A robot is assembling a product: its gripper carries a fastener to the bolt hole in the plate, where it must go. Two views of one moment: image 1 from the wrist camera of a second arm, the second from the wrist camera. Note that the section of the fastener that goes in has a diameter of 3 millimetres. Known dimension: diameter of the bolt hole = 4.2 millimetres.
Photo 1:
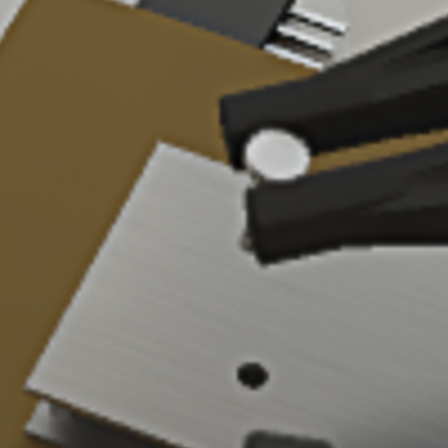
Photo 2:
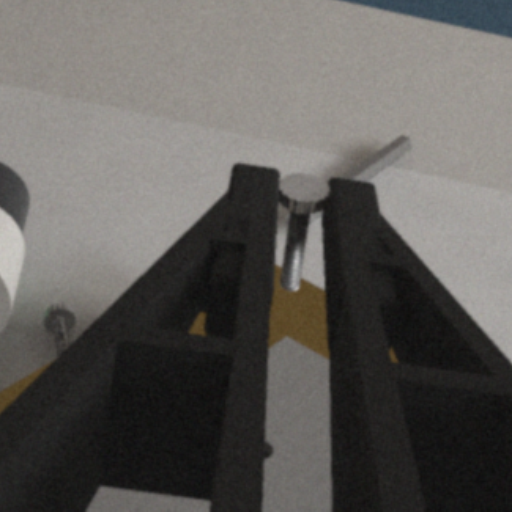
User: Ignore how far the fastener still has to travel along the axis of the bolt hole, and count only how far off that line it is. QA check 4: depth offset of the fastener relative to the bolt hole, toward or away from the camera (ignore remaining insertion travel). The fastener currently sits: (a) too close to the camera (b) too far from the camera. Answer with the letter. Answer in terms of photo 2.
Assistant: b

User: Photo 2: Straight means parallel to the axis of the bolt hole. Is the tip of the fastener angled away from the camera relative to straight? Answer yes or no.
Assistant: yes

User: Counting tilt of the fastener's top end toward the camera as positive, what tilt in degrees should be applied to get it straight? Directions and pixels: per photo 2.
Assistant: -5.0°
